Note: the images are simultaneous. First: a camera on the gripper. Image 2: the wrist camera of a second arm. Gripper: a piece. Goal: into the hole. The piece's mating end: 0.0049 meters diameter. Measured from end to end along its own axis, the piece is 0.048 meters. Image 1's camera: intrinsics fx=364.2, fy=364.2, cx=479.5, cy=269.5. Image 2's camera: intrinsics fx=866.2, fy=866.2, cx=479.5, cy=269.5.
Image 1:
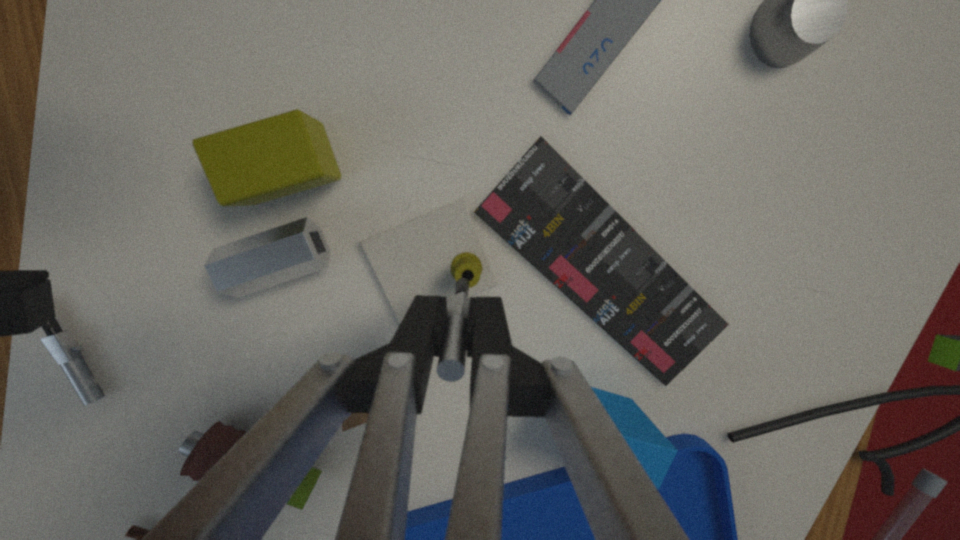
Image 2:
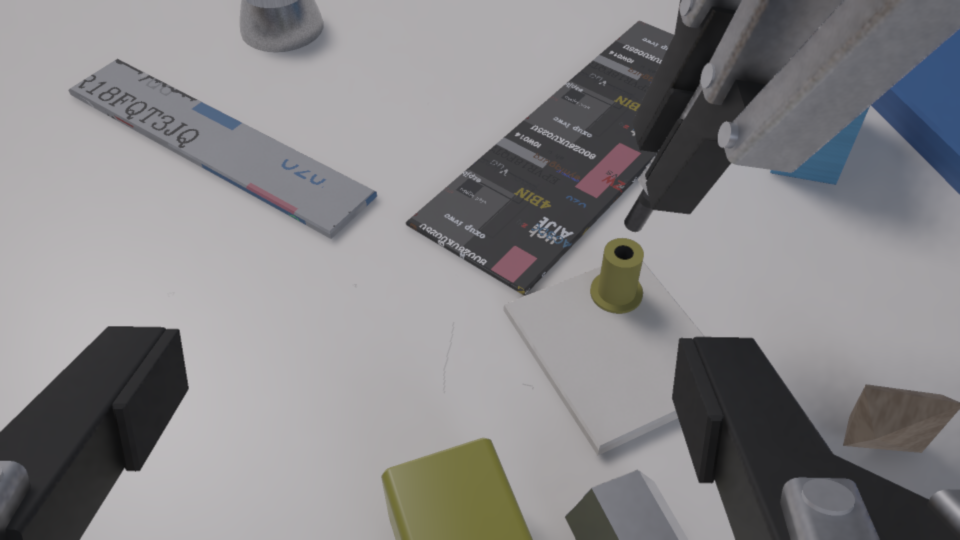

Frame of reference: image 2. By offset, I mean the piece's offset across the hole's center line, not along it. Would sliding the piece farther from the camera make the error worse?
No

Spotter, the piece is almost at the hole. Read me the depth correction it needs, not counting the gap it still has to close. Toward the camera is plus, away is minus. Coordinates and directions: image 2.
-2 mm

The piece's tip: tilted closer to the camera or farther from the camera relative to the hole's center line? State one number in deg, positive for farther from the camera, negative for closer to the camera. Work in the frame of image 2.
1

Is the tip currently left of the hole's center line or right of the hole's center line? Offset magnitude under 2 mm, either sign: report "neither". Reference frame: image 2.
neither

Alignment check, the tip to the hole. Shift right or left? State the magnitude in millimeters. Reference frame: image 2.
1 mm left

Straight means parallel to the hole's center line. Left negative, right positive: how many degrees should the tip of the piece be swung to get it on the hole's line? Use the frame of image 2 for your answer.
15°

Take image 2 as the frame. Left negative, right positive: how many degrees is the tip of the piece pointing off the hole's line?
-15°

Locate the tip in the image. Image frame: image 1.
(463, 283)

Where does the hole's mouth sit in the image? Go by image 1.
(467, 275)

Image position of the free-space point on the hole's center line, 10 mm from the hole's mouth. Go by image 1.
(468, 281)

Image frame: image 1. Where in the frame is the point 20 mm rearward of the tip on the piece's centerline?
(458, 311)

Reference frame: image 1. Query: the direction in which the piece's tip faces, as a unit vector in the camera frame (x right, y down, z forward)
[0.02, -0.42, 0.91]

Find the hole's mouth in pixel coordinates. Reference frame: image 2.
(623, 252)

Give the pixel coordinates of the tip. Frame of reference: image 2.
(632, 224)

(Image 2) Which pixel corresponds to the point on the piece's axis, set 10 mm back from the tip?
(648, 199)

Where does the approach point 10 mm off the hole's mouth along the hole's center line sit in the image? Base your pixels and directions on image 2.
(628, 226)

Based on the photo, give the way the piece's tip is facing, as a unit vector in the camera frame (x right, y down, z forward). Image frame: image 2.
[-0.24, 0.57, 0.79]

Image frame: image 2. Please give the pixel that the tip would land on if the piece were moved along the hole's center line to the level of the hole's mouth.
(626, 258)

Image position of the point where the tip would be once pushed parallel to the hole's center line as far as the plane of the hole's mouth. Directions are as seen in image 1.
(462, 276)

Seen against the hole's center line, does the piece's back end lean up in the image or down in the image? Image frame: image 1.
down
